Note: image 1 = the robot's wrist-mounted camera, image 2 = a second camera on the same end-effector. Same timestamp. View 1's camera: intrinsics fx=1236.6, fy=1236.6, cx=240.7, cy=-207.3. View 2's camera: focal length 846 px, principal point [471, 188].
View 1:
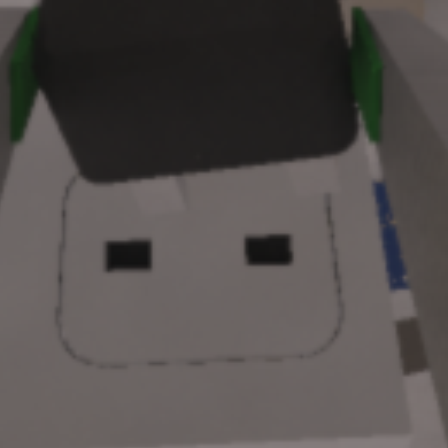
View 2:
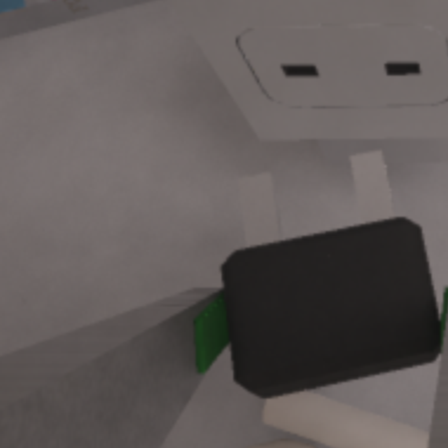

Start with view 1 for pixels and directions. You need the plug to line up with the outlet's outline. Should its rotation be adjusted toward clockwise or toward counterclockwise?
It should be adjusted toward counterclockwise.
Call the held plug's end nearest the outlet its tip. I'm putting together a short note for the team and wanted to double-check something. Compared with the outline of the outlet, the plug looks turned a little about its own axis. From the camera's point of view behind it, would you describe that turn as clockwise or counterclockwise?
Clockwise
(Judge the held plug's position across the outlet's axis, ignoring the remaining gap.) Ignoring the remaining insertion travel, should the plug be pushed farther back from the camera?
Yes.
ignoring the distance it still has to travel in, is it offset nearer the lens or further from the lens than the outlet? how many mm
nearer the lens, 4.2 mm
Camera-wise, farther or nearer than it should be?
Nearer
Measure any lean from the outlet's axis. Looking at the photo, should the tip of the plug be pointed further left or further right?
It should be pointed further left.
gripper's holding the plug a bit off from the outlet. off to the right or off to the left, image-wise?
to the right
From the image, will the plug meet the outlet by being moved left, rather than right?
Yes
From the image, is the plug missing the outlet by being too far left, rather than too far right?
No
